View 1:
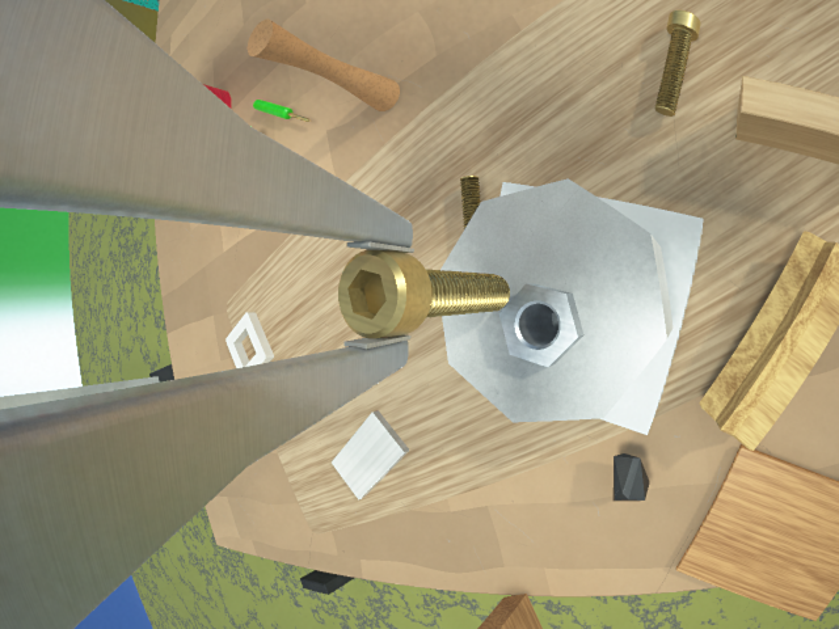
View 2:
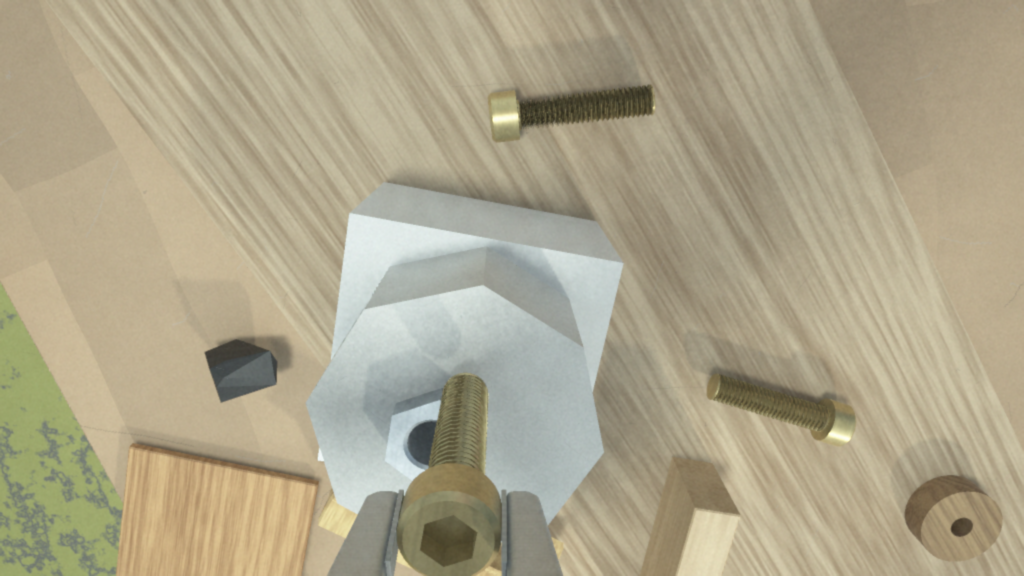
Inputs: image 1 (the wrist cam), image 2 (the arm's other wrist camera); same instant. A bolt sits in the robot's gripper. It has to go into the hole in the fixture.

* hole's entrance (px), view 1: (537, 325)
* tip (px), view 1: (493, 292)
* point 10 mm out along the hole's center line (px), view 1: (525, 327)
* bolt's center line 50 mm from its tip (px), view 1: (400, 293)
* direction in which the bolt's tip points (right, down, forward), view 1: [0.56, -0.04, 0.83]
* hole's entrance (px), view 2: (431, 445)
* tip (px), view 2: (465, 392)
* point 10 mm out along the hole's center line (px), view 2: (428, 465)
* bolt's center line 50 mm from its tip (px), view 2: (452, 503)
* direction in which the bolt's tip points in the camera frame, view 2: [-0.01, -0.28, 0.96]
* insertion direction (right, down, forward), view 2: [-0.01, -0.28, 0.96]
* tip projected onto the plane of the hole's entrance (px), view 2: (465, 392)
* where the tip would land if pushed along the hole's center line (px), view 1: (494, 292)

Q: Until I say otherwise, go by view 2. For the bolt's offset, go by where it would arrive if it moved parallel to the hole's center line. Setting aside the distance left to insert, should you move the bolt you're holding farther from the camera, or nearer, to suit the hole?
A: Farther

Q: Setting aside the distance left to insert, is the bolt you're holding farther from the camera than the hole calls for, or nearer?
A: Nearer

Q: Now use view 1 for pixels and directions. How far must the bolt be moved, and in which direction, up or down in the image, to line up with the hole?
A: 11 mm down
